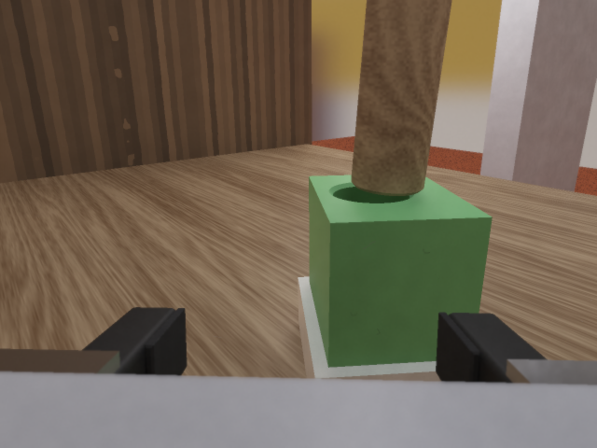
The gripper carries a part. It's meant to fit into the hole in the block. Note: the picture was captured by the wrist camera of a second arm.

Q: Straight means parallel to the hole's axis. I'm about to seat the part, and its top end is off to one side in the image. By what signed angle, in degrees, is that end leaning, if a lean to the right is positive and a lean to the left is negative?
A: 3°

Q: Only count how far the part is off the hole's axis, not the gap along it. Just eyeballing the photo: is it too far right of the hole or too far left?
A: It's too far right.
